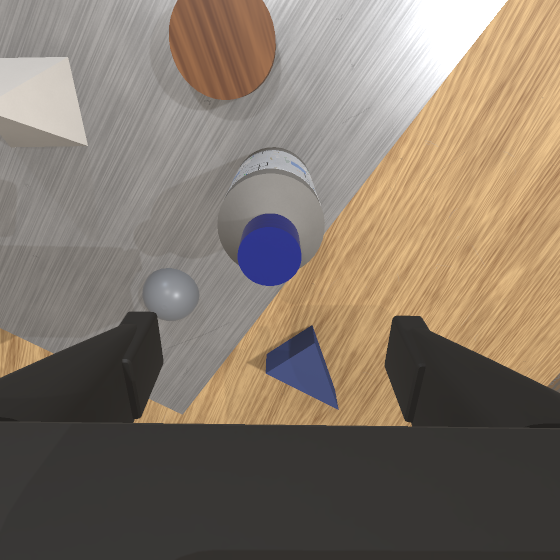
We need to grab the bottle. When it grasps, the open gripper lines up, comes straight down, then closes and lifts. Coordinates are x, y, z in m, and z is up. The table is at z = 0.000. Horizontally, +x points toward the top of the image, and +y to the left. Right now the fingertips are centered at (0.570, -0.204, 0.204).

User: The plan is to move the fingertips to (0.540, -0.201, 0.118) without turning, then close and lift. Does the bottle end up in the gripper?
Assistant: No.

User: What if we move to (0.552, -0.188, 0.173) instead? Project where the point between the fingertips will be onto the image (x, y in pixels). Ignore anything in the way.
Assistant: (230, 333)

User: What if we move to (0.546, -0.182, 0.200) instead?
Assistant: (200, 400)

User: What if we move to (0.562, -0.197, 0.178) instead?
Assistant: (253, 315)

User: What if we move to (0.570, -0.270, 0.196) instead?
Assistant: (507, 324)

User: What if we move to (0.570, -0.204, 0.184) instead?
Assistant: (275, 302)

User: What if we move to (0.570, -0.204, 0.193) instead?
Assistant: (275, 318)

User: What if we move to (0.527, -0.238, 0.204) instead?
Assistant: (382, 452)

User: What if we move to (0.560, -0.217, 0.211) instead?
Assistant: (325, 388)
